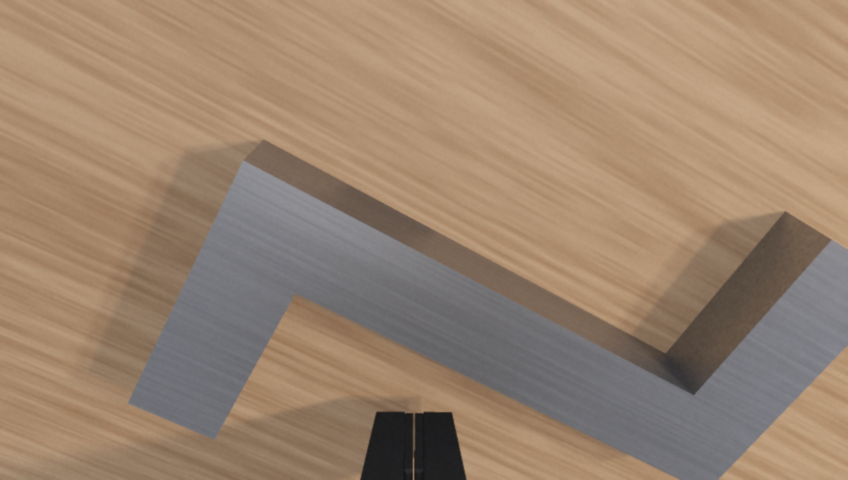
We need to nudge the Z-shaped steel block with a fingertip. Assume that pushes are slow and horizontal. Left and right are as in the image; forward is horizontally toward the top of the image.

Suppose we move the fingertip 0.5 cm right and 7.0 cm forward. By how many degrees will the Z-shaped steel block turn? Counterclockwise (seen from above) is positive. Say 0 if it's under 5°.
-34

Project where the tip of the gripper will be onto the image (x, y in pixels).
[439, 114]
